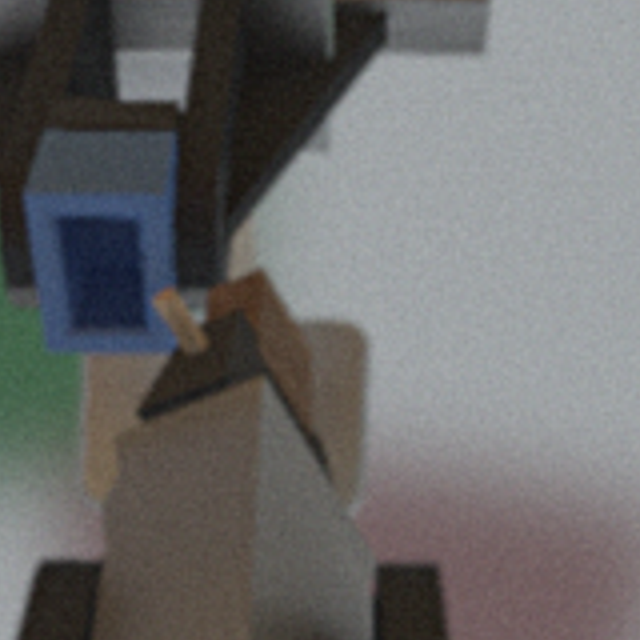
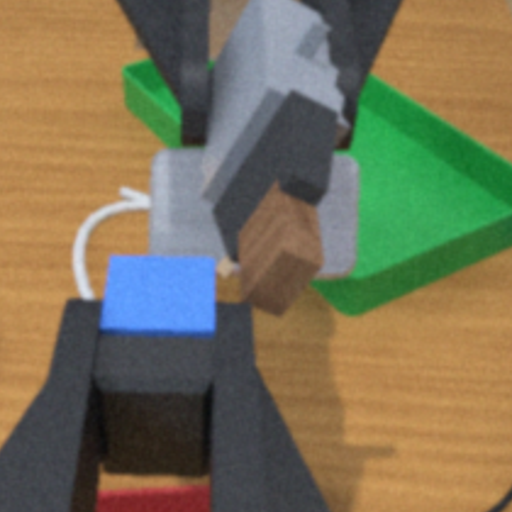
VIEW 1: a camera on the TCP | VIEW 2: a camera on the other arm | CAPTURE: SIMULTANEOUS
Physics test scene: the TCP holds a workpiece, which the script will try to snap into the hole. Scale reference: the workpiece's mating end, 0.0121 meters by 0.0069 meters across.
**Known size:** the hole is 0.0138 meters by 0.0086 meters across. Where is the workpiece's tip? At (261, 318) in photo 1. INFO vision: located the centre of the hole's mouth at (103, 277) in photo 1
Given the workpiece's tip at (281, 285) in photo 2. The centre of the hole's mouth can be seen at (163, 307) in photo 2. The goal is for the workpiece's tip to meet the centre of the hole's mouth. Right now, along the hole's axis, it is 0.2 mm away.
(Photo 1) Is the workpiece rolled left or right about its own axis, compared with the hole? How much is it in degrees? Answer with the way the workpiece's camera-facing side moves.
26 degrees left
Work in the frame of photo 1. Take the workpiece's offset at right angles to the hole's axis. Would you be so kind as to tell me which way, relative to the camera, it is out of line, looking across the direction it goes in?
Away from the camera
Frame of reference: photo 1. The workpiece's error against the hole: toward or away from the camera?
Away
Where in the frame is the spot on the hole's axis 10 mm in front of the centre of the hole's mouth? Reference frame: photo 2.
(166, 264)
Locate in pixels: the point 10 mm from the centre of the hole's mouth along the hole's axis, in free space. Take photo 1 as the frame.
(91, 328)
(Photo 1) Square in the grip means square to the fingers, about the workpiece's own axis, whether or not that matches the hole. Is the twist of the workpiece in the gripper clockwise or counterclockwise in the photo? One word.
counterclockwise
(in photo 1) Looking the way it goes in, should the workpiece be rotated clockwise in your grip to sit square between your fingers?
Yes
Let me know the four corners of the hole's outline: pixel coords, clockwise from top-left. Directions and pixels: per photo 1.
(56, 219), (137, 220), (147, 331), (70, 330)
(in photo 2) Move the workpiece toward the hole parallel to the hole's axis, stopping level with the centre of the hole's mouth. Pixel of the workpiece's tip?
(282, 286)
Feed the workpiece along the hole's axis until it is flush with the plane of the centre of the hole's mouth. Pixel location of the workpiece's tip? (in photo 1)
(261, 317)
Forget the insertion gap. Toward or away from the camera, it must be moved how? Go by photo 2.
Away from the camera
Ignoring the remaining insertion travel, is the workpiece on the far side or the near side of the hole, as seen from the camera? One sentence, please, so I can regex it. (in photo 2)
It is on the near side.
